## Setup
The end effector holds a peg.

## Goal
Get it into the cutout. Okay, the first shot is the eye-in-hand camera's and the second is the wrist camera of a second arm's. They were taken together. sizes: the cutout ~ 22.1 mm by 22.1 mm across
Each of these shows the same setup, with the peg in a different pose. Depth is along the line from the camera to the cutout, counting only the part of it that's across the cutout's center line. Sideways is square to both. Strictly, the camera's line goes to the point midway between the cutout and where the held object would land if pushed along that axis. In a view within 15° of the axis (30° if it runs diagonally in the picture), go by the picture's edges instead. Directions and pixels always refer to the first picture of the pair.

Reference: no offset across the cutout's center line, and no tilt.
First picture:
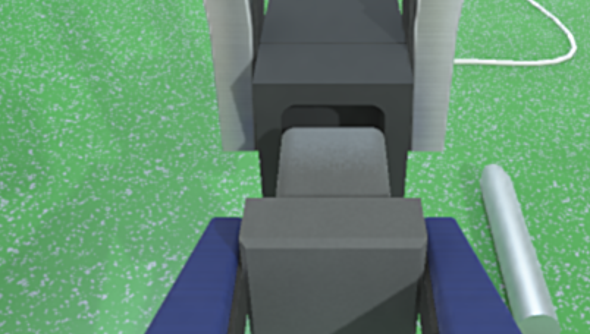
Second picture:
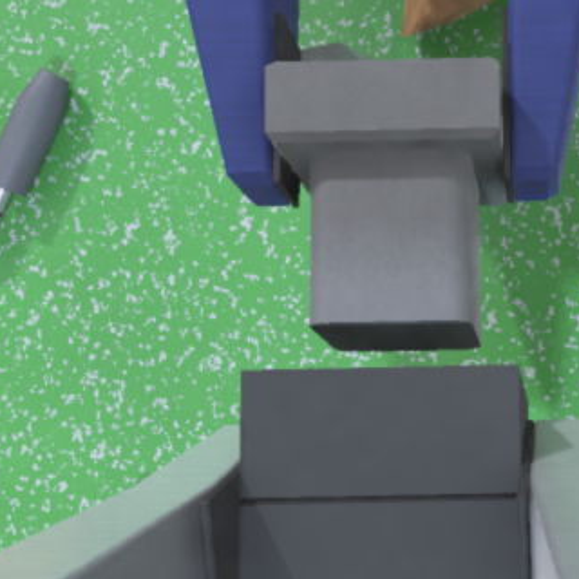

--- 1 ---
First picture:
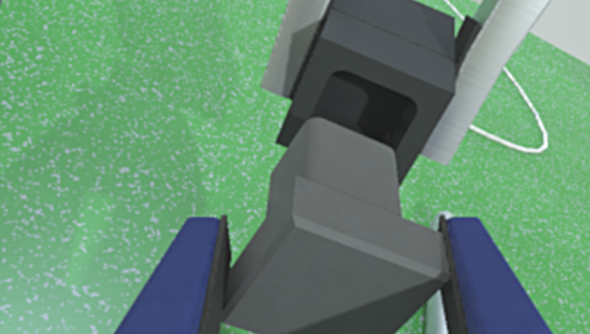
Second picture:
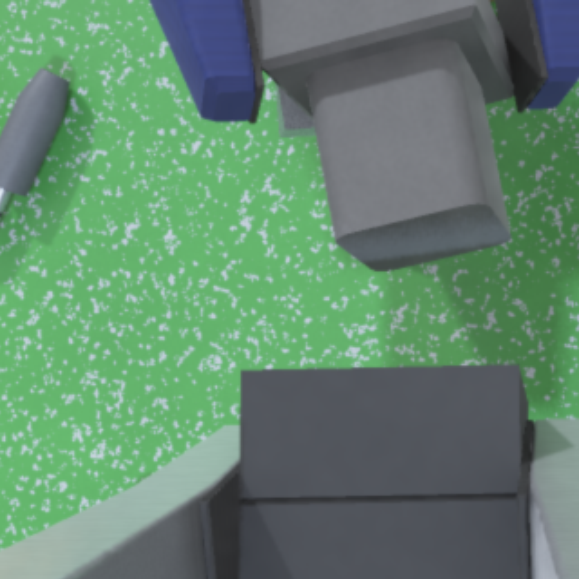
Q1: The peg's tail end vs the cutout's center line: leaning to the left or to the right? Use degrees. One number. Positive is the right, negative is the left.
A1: 10
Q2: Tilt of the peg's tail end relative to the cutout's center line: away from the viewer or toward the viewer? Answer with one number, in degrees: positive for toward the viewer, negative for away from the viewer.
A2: -2
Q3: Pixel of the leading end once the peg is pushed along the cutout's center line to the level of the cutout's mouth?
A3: (345,113)
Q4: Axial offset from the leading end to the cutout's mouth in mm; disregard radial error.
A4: 20.0 mm

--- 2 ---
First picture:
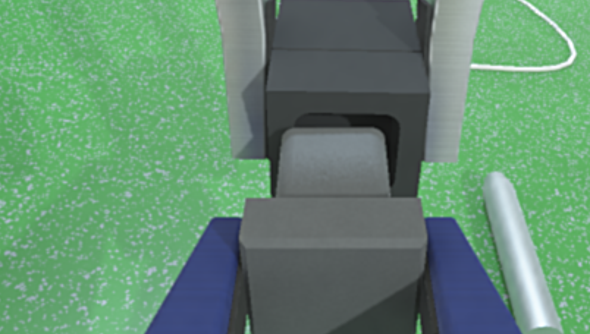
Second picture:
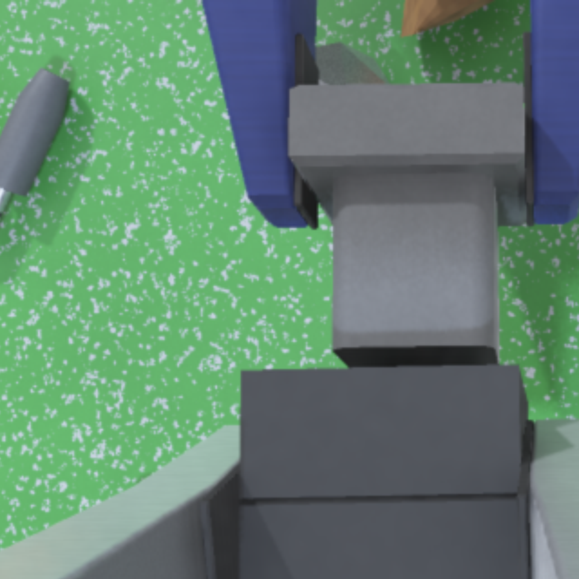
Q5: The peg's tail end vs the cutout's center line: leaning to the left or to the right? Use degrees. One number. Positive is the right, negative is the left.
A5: 0
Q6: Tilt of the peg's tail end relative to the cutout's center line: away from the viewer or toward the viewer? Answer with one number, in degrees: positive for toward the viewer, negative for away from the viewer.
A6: 0
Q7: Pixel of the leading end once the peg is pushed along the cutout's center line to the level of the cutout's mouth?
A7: (333,154)
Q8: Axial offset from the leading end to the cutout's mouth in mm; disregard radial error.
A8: 3.6 mm

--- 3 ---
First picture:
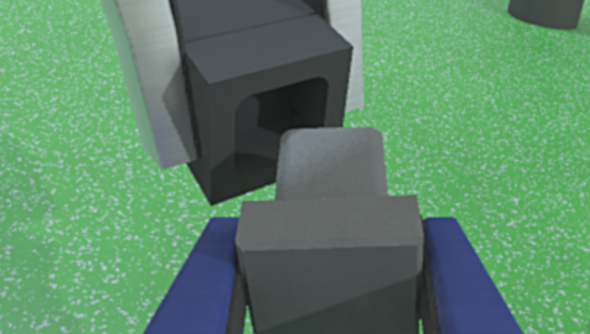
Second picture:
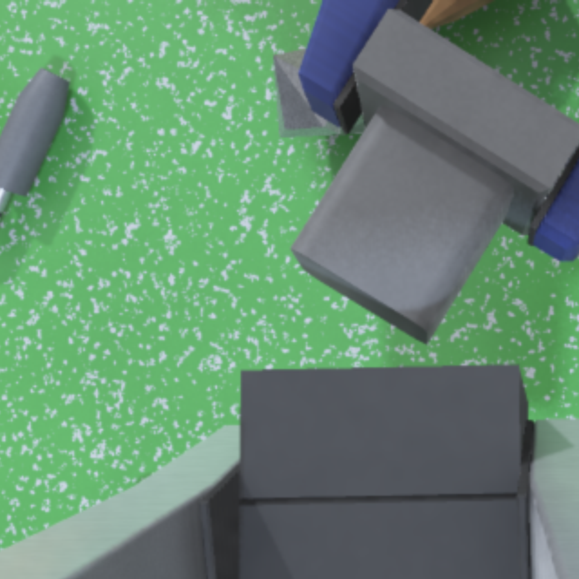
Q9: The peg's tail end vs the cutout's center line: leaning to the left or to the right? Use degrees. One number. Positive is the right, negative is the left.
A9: -26
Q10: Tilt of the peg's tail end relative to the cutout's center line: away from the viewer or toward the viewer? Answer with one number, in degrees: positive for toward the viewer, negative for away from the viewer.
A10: 19
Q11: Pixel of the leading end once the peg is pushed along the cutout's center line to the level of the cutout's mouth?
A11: (303,130)
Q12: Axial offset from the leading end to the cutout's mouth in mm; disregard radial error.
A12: 12.7 mm
